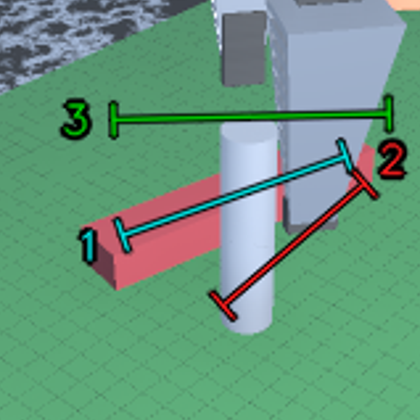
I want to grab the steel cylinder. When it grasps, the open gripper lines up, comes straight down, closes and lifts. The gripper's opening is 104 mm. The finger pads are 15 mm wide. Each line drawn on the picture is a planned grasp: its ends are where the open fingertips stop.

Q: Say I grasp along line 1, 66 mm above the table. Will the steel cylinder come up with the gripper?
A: Yes.
